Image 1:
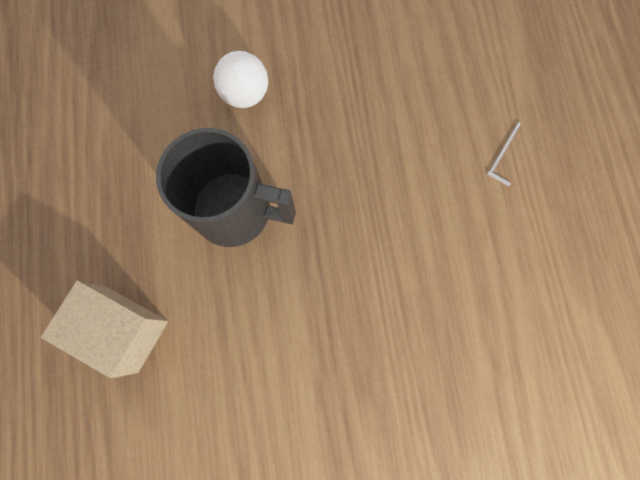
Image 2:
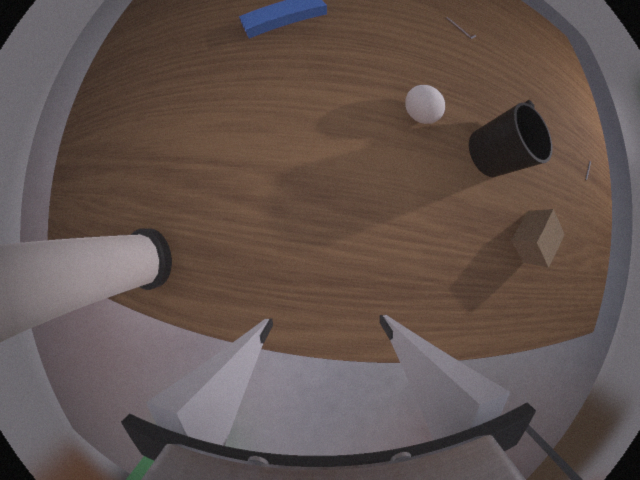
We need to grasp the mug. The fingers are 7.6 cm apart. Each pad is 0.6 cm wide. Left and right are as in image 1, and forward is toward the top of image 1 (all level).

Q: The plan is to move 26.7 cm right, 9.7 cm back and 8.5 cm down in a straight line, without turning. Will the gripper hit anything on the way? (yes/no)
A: yes
